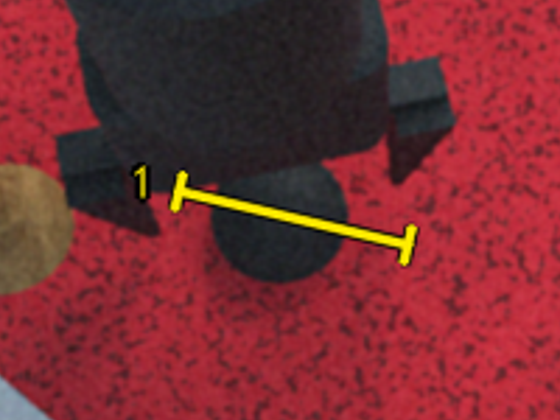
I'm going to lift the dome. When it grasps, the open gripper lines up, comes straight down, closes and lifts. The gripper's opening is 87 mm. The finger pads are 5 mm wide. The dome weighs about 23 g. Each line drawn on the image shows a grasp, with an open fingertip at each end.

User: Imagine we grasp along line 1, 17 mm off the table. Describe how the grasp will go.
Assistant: It slips out of the fingers as they lift.
